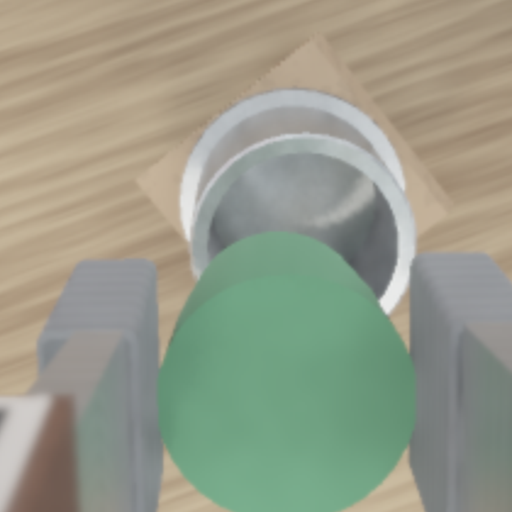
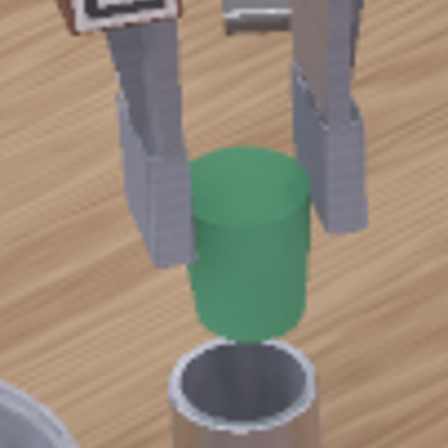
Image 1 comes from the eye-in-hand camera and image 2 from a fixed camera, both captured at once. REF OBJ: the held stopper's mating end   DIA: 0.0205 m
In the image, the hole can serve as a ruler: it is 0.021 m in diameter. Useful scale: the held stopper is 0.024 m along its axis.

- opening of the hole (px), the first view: (303, 247)
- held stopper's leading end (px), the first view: (277, 318)
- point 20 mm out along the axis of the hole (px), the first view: (314, 296)
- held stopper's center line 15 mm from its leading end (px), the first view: (283, 365)
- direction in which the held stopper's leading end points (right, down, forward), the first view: [-0.02, -0.21, 0.98]
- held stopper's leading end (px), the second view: (250, 308)
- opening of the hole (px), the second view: (243, 381)
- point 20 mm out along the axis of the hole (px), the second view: (236, 283)
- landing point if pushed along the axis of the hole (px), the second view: (254, 359)
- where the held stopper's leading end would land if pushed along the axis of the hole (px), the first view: (274, 290)
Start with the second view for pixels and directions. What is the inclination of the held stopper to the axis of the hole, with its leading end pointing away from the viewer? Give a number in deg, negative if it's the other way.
0
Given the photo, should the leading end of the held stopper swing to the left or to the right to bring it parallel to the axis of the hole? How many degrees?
0 deg
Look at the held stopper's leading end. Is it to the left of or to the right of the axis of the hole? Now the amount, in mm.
2.0 mm right
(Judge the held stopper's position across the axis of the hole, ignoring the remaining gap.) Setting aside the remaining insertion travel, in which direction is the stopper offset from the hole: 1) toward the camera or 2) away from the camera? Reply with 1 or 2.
2
